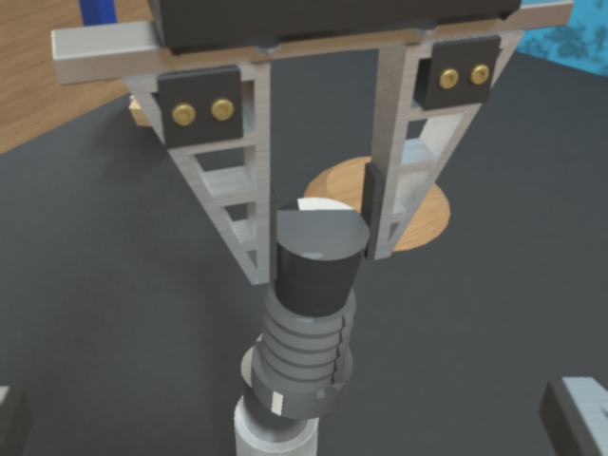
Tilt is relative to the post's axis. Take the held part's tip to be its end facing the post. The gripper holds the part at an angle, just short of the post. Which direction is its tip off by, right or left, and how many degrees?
Left, 3.9 degrees

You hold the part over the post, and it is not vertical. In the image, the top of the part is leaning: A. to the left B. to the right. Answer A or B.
B

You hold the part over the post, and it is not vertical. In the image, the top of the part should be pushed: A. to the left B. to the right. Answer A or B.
A

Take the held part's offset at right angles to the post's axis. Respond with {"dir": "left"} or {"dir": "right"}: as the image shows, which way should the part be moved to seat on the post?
{"dir": "left"}

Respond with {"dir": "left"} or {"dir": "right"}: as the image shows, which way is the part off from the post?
{"dir": "right"}

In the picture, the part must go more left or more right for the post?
More left

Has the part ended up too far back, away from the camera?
No

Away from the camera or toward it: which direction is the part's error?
Toward the camera.
